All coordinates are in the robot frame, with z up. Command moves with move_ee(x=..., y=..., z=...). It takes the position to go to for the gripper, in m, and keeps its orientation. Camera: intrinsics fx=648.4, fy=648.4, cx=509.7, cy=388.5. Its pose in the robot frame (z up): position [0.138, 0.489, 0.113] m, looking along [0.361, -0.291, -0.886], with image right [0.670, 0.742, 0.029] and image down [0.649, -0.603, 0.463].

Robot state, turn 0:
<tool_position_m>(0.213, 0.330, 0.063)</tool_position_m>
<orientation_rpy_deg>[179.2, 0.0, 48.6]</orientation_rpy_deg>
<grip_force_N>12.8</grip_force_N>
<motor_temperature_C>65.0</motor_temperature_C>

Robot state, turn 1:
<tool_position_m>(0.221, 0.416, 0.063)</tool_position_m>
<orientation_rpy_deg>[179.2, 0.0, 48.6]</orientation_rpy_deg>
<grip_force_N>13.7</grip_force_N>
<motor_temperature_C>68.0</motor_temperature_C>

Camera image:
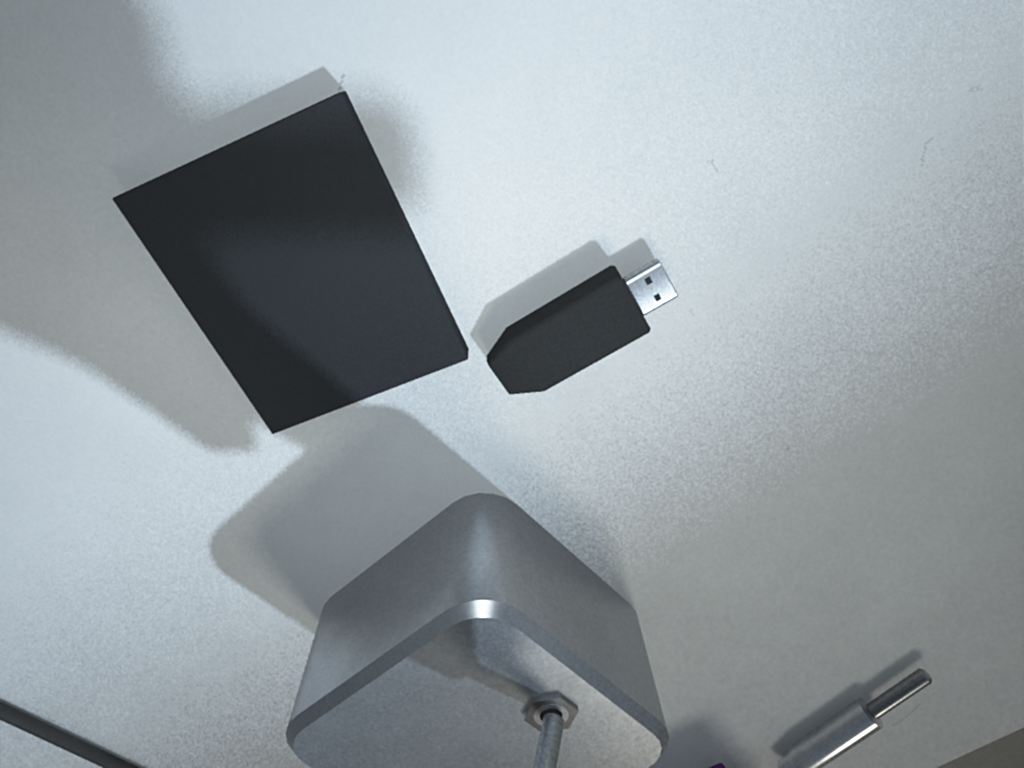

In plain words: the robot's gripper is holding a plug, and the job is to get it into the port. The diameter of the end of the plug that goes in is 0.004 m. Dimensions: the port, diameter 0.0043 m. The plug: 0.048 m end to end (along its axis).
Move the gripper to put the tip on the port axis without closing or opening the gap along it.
move_ee(x=0.221, y=0.415, z=0.063)

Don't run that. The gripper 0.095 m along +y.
move_ee(x=0.221, y=0.511, z=0.063)

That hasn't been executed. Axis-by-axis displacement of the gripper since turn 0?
(0.008, 0.086, 0.000)

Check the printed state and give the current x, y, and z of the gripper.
(0.221, 0.416, 0.063)
